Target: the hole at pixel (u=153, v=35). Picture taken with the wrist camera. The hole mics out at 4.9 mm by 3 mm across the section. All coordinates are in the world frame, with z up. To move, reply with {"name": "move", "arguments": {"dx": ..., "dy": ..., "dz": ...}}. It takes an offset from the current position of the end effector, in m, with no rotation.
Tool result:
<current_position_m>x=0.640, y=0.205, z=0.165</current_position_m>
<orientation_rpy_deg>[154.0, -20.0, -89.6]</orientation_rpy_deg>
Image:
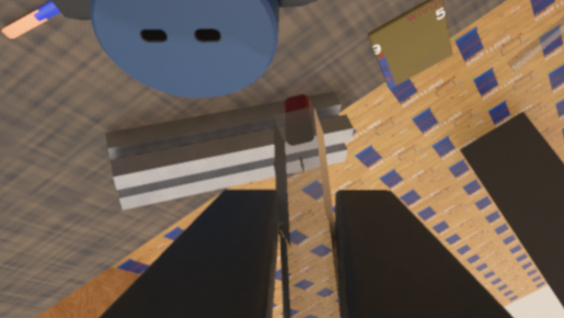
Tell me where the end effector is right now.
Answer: x=0.640, y=0.205, z=0.165
